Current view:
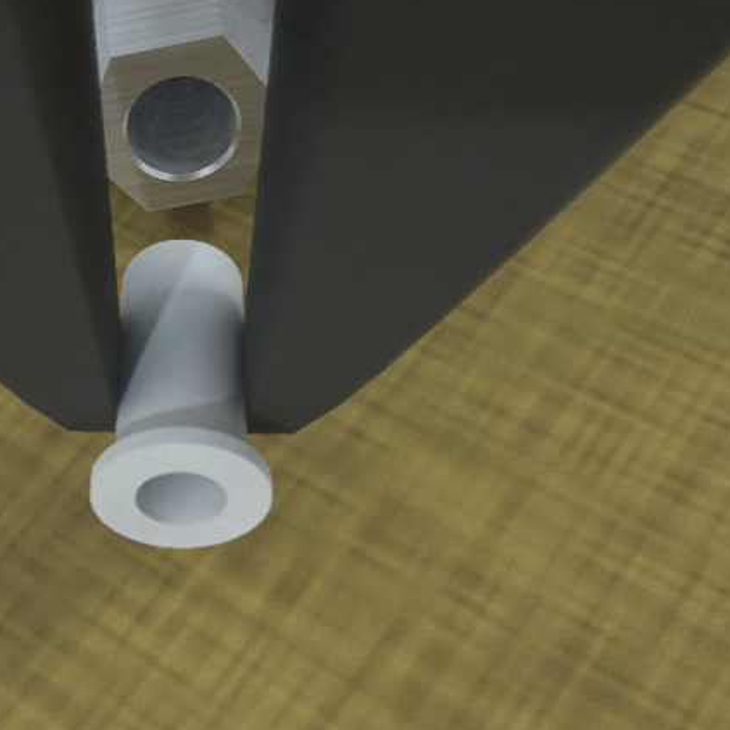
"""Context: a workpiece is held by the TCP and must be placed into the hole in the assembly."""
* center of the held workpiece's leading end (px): (182, 287)
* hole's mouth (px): (182, 131)
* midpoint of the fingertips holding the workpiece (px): (181, 386)
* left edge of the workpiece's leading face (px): (123, 291)
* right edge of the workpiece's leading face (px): (242, 283)
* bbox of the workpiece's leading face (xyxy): [122, 239, 242, 330]
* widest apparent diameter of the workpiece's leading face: 119 px
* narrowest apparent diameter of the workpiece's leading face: 90 px
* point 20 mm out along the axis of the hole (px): (197, 246)
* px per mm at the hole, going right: 7.6
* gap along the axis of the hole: 27.2 mm
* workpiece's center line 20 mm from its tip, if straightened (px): (199, 425)
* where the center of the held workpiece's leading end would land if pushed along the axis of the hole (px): (162, 126)
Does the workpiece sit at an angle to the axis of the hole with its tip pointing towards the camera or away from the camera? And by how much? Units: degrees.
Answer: 3 degrees away
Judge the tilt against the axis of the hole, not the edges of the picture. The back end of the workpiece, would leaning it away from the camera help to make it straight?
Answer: Yes
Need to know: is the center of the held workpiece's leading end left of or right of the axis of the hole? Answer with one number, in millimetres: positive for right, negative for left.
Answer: -2.5
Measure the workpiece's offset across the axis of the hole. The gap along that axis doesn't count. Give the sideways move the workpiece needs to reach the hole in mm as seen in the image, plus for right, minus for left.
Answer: +2.5 mm
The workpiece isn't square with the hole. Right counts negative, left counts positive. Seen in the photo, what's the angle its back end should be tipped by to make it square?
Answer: -5°
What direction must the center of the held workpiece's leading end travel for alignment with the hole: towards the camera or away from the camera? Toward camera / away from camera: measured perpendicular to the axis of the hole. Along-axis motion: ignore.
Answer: away
